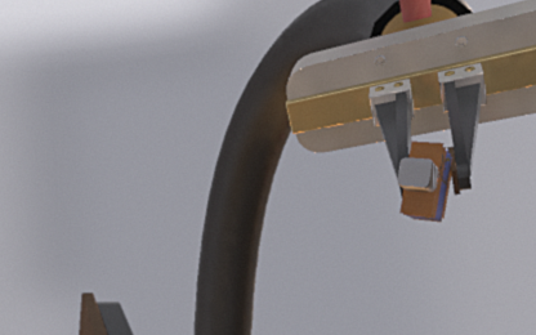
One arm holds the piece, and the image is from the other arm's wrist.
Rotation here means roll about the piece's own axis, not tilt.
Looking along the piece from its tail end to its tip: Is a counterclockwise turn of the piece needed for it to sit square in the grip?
no
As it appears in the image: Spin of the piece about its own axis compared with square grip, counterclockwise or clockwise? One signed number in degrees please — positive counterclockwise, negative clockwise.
-16
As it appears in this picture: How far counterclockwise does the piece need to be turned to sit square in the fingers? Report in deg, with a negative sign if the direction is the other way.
16
